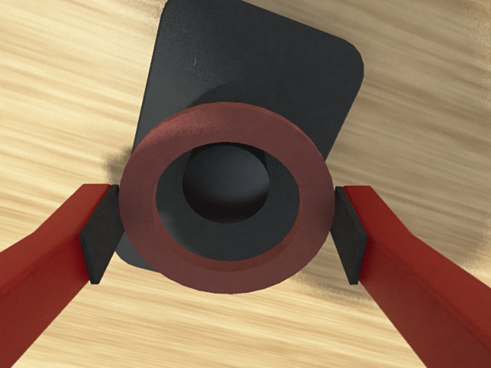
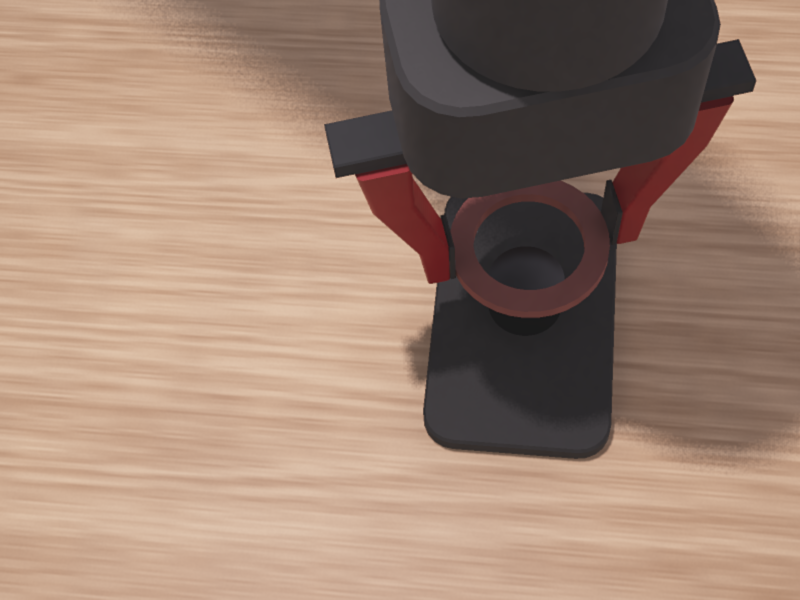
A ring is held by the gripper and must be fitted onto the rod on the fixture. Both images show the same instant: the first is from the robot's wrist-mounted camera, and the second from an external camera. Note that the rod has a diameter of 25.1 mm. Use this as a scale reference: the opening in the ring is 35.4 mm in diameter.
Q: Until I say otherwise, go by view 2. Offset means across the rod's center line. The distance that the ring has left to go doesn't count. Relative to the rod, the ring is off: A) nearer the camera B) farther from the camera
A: B
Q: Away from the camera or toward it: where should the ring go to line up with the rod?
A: Toward it
